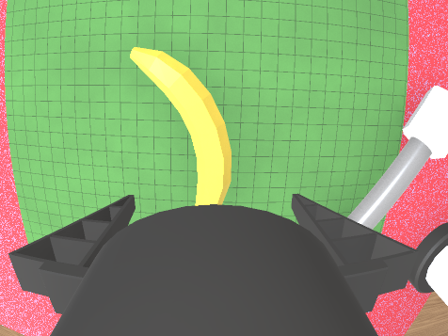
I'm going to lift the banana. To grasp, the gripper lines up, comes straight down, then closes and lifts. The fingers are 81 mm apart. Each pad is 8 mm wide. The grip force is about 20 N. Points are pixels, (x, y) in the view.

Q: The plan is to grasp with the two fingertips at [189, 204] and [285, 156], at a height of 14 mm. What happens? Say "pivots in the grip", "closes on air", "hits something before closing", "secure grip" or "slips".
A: slips
